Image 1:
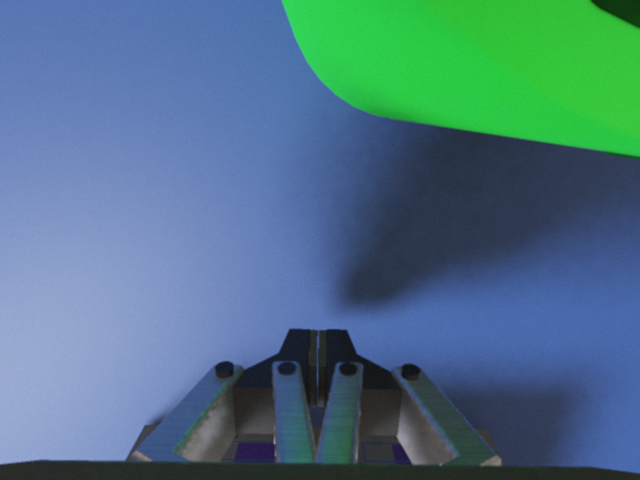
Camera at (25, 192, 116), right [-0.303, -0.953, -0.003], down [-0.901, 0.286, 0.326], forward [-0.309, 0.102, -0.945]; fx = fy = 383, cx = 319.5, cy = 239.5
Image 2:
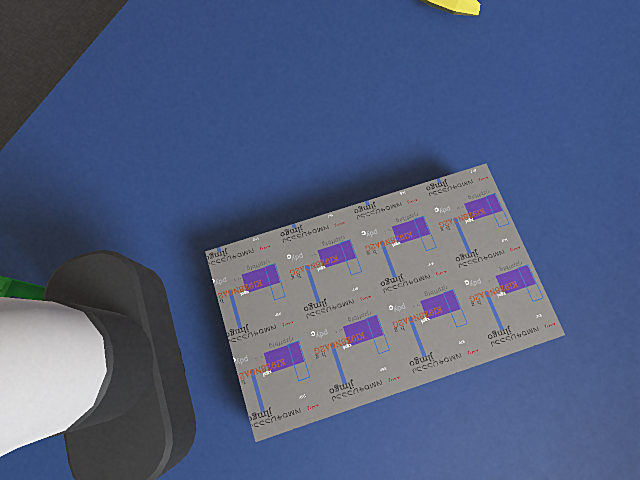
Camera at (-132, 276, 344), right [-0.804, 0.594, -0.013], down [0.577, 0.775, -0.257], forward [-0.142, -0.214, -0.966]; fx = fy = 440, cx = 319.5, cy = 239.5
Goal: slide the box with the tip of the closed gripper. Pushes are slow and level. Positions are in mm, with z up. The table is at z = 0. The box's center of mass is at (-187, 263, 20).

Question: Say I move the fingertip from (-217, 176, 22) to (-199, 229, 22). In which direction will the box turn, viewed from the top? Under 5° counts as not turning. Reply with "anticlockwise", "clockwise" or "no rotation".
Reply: no rotation
